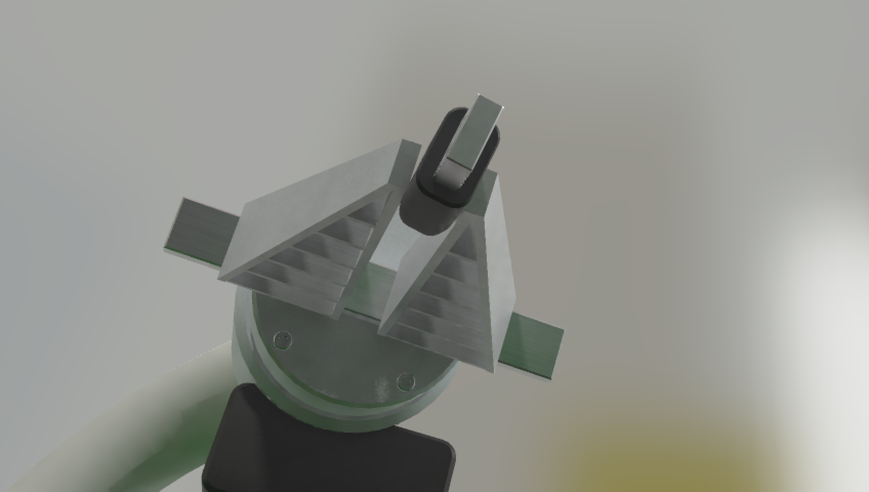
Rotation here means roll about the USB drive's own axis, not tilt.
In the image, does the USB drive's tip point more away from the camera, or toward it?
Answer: toward
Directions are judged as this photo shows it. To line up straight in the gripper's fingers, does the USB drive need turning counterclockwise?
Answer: yes
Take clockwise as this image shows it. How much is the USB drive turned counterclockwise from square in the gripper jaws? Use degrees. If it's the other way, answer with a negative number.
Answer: -8
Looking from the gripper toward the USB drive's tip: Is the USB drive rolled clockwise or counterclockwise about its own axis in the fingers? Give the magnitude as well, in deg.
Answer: counterclockwise, 8 degrees
